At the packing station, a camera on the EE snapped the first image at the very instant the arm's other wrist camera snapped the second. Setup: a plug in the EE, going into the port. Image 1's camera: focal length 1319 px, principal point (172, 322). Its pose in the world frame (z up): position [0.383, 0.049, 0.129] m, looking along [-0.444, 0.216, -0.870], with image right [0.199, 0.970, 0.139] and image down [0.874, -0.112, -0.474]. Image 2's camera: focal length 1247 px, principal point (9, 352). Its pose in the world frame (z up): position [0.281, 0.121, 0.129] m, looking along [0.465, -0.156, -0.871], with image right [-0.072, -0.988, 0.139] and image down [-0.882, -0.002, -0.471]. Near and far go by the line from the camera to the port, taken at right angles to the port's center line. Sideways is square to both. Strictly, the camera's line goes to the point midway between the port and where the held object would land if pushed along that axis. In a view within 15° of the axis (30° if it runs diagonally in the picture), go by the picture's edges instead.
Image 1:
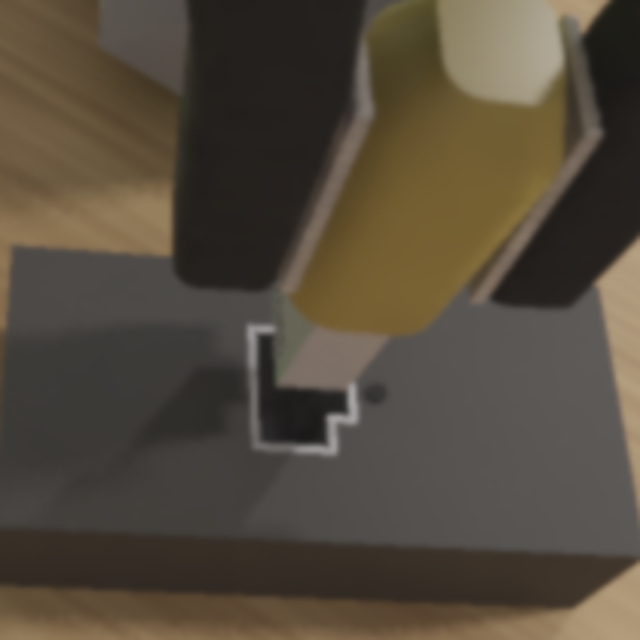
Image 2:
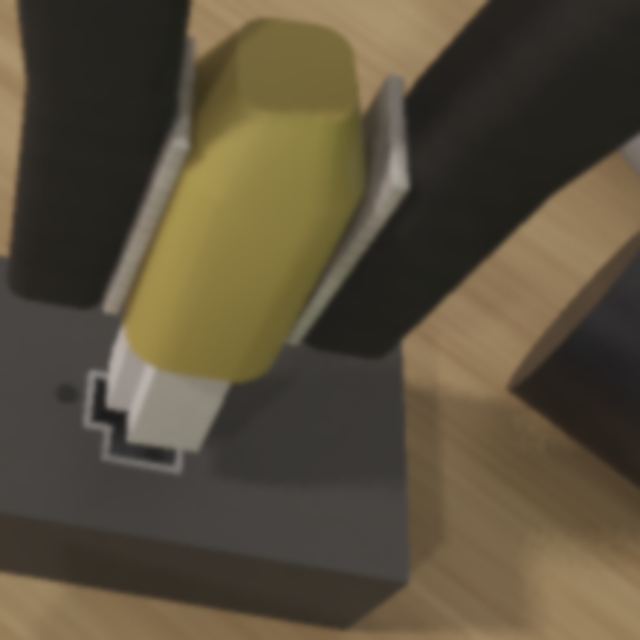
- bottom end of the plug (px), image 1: (307, 330)
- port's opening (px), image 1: (291, 388)
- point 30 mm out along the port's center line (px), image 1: (376, 218)
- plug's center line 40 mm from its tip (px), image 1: (478, 74)
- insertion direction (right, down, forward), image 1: [-0.14, 0.47, 0.87]
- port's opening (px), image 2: (146, 408)
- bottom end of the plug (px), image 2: (164, 394)
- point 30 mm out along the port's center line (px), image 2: (232, 249)
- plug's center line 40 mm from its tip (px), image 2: (281, 105)
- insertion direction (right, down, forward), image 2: [-0.14, 0.47, 0.87]
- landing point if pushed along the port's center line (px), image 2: (145, 428)
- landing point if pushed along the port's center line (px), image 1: (289, 367)
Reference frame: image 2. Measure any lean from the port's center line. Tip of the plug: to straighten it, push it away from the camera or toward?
Away
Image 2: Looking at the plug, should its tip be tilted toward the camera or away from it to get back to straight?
away
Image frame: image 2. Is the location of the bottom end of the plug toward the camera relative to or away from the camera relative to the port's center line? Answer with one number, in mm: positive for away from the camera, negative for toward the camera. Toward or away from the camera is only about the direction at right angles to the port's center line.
-2
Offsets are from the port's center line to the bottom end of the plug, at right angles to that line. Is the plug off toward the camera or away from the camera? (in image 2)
toward the camera
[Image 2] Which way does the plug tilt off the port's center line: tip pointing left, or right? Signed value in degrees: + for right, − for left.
4
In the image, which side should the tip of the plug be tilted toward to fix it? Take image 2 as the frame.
Left
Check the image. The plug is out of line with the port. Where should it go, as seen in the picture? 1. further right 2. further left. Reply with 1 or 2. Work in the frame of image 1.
1
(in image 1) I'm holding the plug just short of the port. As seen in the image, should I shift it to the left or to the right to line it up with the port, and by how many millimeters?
To the right, 1 mm
